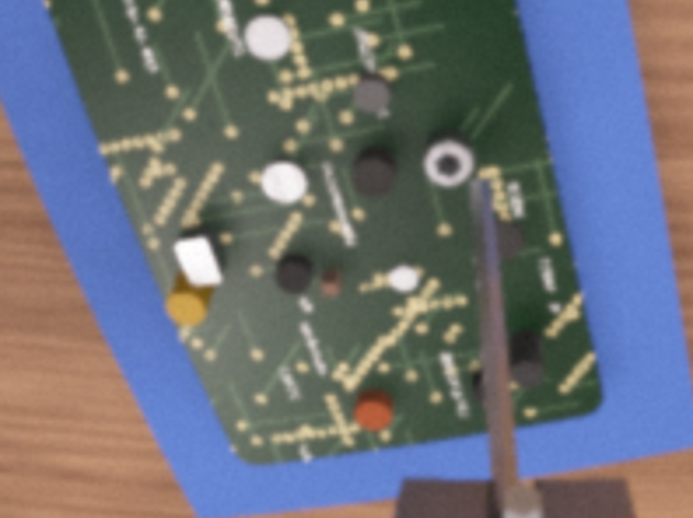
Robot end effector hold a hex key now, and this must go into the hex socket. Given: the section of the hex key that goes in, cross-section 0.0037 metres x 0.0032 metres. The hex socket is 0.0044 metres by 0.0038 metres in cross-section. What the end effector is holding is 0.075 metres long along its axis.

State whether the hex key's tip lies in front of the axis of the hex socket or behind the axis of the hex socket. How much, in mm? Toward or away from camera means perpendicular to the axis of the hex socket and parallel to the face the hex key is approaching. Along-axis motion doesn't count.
3 mm behind

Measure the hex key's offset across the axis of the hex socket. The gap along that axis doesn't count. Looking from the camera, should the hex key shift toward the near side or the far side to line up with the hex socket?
Near side
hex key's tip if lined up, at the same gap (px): (448, 166)
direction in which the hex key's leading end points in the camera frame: [-0.08, -0.56, 0.82]

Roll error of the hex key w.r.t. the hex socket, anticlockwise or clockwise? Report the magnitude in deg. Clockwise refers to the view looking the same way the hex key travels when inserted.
Unclear from this view: probably between 22.0 degrees clockwise and 16.0 degrees anticlockwise. I'd look again from closer, or from another side.

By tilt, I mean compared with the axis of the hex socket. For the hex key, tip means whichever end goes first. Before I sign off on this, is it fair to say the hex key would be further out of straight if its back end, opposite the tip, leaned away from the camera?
Yes
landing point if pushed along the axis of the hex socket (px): (480, 182)
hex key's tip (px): (480, 184)
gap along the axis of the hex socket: 0 mm
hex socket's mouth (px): (448, 165)

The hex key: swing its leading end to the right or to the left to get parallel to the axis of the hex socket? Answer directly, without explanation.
right
